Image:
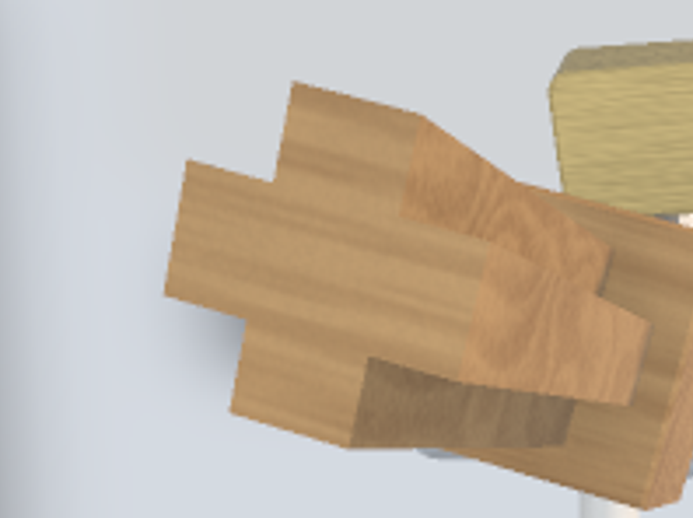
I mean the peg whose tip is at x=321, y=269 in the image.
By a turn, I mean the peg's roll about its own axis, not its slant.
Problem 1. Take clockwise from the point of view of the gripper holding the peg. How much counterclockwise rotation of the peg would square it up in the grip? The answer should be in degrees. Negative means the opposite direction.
-17
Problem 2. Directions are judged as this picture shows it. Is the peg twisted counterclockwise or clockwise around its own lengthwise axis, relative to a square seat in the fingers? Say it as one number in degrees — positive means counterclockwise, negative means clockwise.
-17
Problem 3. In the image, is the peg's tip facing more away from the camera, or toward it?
Toward
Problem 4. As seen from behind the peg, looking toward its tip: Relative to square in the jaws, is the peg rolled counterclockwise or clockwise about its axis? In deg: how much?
17° counterclockwise
